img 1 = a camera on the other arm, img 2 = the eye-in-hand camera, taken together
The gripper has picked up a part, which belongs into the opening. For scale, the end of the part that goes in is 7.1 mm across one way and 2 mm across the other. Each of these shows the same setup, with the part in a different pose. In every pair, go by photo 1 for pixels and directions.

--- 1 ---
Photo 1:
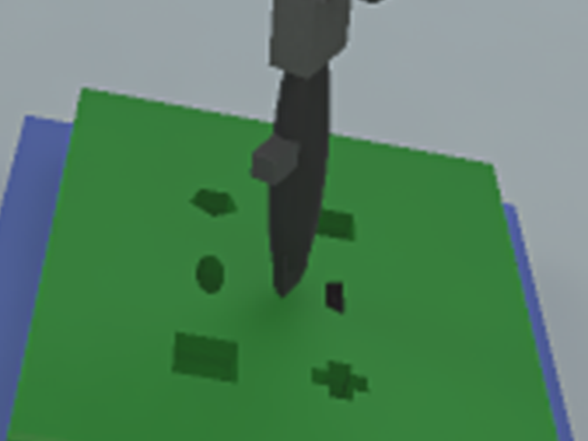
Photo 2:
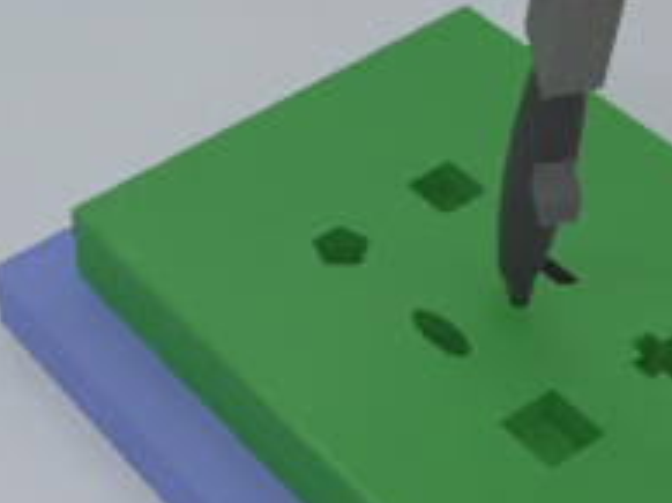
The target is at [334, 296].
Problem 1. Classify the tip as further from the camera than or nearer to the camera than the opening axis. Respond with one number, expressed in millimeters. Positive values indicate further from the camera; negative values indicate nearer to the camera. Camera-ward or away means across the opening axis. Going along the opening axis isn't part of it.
-2
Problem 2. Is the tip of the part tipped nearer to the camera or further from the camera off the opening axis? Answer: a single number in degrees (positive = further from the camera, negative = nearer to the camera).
5
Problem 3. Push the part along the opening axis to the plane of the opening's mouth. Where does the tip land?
[286, 290]
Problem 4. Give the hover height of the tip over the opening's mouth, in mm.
0 mm

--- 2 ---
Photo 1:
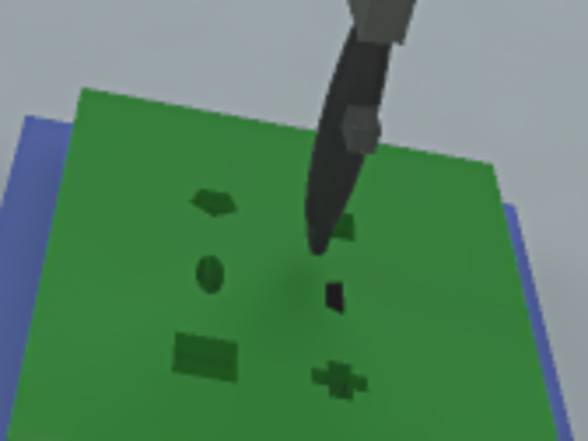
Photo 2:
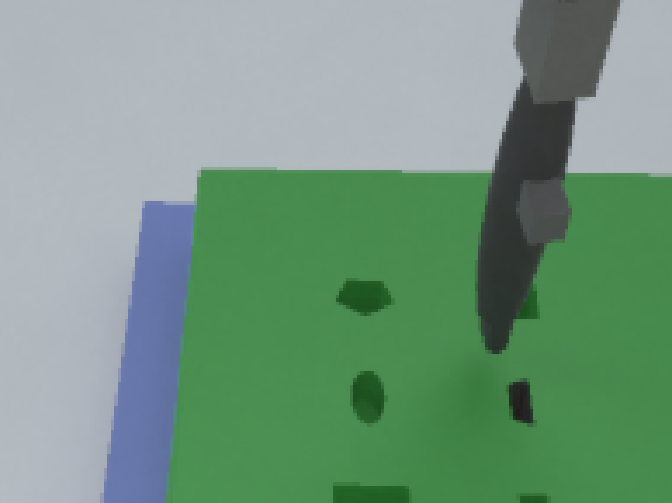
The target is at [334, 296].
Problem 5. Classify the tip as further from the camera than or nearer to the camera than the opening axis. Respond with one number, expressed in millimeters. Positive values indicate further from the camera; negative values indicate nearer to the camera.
6
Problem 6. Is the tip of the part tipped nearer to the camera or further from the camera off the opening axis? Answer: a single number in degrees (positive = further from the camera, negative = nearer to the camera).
6
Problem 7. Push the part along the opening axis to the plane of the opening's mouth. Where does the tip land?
[308, 261]
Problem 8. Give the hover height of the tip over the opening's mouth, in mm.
3 mm

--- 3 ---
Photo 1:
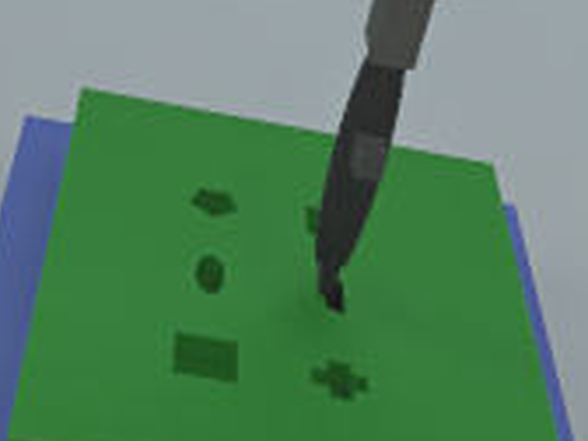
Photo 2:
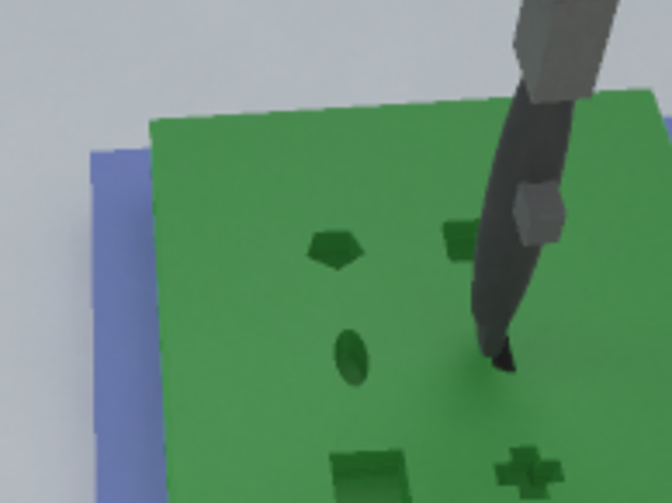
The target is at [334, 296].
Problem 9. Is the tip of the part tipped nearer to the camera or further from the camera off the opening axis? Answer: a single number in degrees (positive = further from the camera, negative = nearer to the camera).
-1
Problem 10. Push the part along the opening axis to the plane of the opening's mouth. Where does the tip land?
[321, 292]
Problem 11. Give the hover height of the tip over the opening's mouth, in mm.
1 mm

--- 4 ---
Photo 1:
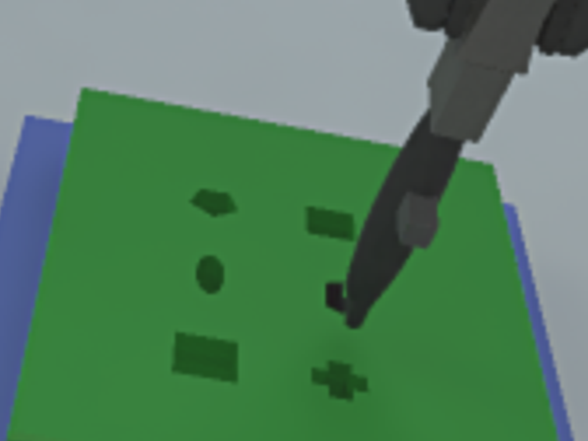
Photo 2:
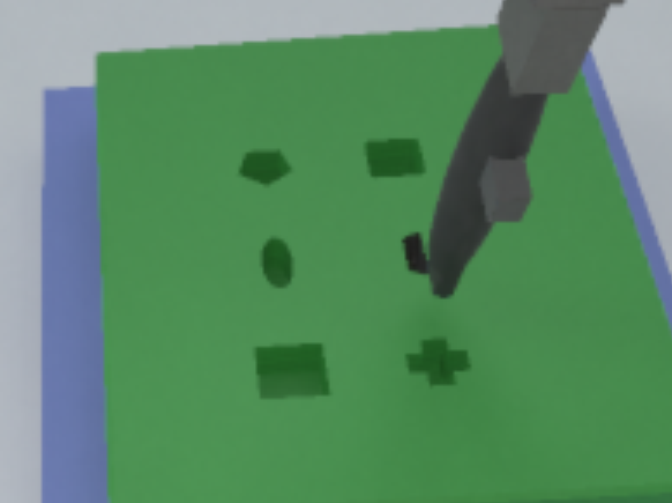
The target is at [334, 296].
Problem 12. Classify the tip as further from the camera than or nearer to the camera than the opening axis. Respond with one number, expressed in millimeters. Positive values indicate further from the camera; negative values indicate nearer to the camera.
-8
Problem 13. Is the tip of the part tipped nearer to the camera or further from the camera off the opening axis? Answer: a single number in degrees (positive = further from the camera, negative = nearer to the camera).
10
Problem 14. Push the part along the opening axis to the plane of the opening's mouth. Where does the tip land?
[342, 334]
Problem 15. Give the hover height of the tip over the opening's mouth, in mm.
3 mm

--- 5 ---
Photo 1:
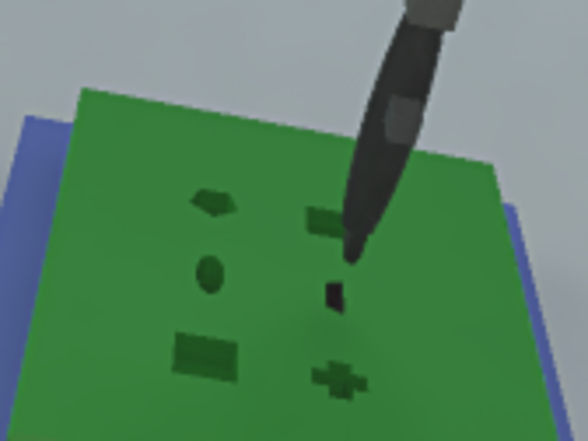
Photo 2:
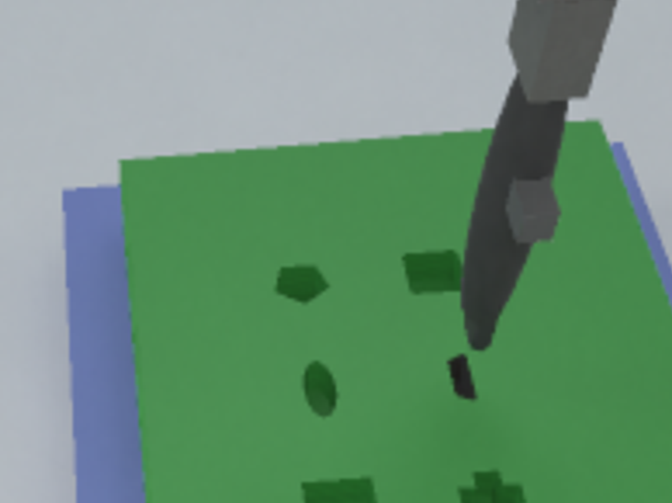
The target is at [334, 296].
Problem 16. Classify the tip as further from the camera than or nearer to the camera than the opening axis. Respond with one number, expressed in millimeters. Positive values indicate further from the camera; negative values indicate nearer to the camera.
0
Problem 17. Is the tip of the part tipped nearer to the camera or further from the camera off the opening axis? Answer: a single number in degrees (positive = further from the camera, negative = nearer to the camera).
0
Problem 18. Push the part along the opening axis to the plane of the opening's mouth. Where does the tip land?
[334, 296]
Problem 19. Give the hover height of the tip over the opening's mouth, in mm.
7 mm
